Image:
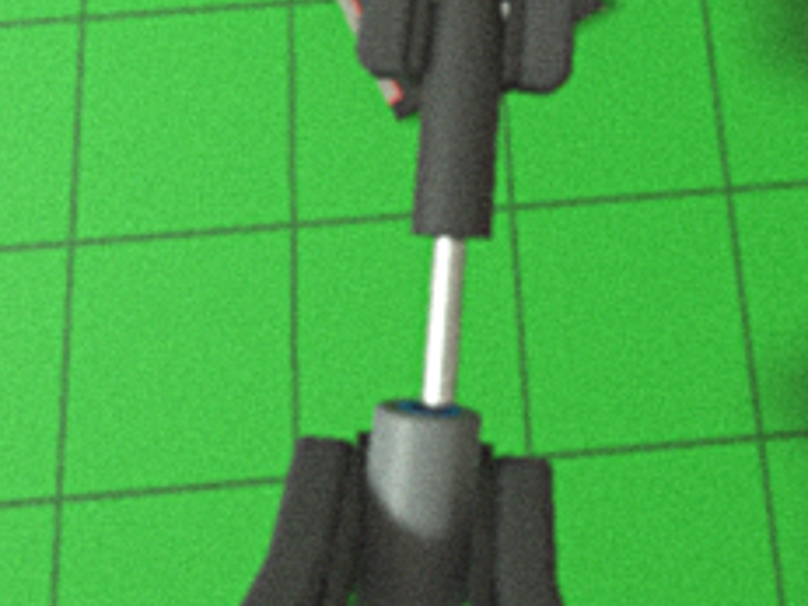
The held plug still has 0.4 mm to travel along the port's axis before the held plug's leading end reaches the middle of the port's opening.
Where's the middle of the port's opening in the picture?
[429, 408]
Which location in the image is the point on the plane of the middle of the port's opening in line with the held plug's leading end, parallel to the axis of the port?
[438, 411]
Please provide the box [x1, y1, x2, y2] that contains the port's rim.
[409, 404, 449, 413]
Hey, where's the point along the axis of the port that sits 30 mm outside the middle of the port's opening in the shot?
[457, 133]
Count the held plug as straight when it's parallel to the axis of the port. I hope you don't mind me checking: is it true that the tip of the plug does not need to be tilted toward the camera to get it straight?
Yes
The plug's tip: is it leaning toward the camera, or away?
toward
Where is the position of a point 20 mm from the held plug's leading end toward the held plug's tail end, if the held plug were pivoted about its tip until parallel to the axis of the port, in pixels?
[457, 218]
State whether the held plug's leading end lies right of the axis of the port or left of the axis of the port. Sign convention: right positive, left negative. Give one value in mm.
1.1
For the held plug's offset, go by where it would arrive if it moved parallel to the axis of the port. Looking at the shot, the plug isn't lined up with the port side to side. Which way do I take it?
Left
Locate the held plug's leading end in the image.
[438, 407]
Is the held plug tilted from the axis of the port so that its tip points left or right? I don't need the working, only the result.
Right
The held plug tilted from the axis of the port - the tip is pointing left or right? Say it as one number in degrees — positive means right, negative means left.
2
